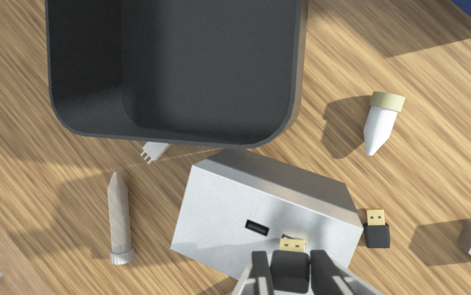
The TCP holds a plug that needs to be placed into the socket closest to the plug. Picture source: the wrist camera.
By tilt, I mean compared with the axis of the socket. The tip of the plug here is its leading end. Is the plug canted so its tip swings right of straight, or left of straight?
Left
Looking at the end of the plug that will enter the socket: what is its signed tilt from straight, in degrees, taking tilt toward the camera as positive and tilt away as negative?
9°
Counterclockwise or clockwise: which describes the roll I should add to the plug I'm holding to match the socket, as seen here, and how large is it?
Clockwise, 18°.
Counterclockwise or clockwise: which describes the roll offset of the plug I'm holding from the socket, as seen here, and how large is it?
Counterclockwise, 18°.
